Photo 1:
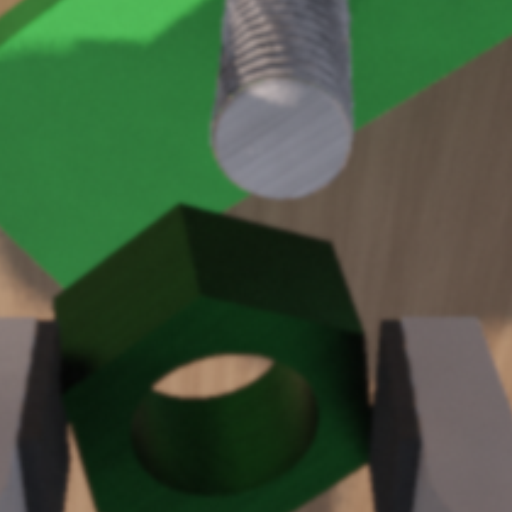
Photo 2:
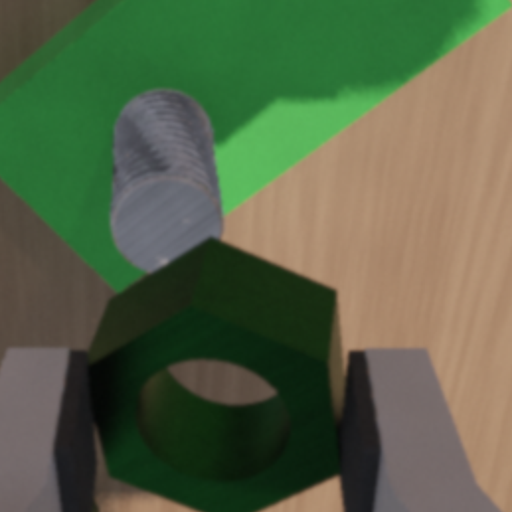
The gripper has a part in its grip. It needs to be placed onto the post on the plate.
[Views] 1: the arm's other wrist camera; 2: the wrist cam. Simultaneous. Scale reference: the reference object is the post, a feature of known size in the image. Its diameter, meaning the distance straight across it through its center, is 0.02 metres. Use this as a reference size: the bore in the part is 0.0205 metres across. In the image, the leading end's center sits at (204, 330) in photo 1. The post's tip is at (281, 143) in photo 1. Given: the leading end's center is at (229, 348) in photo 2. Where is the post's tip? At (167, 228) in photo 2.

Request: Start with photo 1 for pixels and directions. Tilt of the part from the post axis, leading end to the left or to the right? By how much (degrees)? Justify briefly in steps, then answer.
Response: Leading end at (204, 330)
10 mm back along its center line: (216, 386)
If it were straight, that would be at (198, 388)
The difference has a component of 18.1 px to the right
At about 9.0 px/mm, that's 18.1 / 9.0 = 2.0 mm
Its tail end leans asin(2.0 / 10) = 12° that way, so its leading end points to the left
=> Left, 12 deg
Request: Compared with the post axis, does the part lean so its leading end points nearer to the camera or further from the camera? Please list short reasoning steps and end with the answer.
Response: Leading end at (204, 330)
10 mm back along its center line: (216, 386)
If it were straight, that would be at (198, 388)
The difference has a component of 2.0 px nearer to the camera
At about 6.62 px/mm, that's 2.0 / 6.62 = 0.3 mm
Its tail end leans asin(0.3 / 10) = 2° that way, so its leading end points further from the camera
=> Further
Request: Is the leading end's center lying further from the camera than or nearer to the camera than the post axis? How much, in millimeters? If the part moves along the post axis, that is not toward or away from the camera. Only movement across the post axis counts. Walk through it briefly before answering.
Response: Photo 1: leading end at (204, 330), post at (281, 143)
Photo 2: leading end at (229, 348), post at (167, 228)
Let g be the gap along the axis, d the offset away from photo 1's camera, and s the offset to the right in photo 1
s ≈ -8.0 mm
In photo 1 it looks 21.9 mm out along the axis: 0.53 g + 0.84 d + 0.03 s = 21.9
In photo 2 it looks 17.2 mm out along the axis: 0.48 g - 0.88 d - 0.05 s = 17.2
Solving: g = 38.6 mm, d = 2.0 mm
=> Further, 2.0 mm
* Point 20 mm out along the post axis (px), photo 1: (277, 229)
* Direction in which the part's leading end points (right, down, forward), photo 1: [-0.14, -0.64, 0.75]
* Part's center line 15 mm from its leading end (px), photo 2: (214, 413)
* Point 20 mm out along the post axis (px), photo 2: (170, 290)
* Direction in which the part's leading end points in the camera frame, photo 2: [0.14, -0.61, 0.78]
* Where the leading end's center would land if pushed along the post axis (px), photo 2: (214, 219)
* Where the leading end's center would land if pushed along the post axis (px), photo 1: (222, 150)
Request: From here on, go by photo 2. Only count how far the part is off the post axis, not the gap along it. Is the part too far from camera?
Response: No
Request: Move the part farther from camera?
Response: Yes
